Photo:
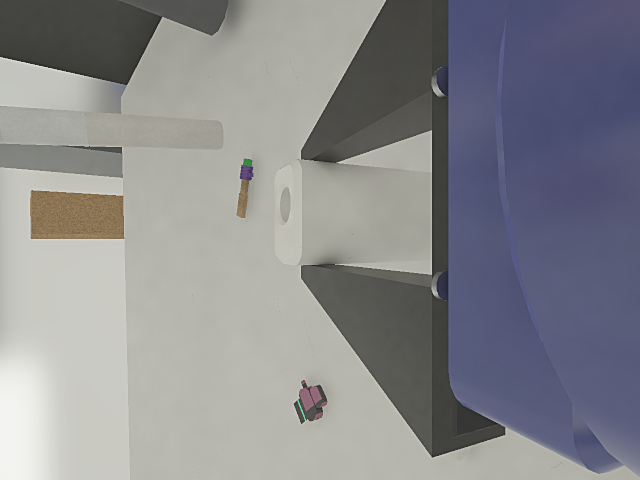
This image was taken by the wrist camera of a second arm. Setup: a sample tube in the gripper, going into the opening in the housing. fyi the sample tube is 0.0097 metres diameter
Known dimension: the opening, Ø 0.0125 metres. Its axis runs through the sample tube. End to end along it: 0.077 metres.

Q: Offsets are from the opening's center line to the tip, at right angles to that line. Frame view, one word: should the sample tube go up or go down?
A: down
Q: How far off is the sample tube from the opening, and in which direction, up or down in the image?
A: 22 mm up
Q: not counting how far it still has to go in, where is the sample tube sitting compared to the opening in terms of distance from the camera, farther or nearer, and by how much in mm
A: farther, 8 mm
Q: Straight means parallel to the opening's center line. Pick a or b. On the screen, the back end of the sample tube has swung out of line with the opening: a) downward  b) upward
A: a
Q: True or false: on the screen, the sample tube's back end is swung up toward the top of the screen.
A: False
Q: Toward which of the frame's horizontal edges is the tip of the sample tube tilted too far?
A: Toward the top edge
